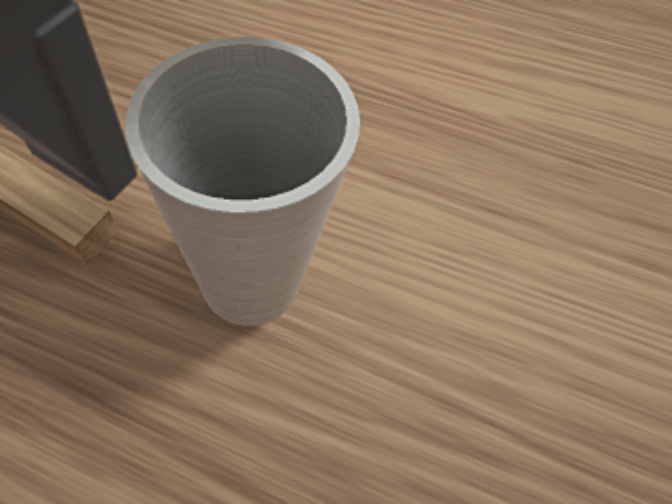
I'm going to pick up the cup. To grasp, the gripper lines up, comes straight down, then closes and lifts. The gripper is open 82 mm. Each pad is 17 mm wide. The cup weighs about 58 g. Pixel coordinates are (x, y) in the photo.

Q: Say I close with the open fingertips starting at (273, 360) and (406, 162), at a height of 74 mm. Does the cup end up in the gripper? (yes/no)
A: no
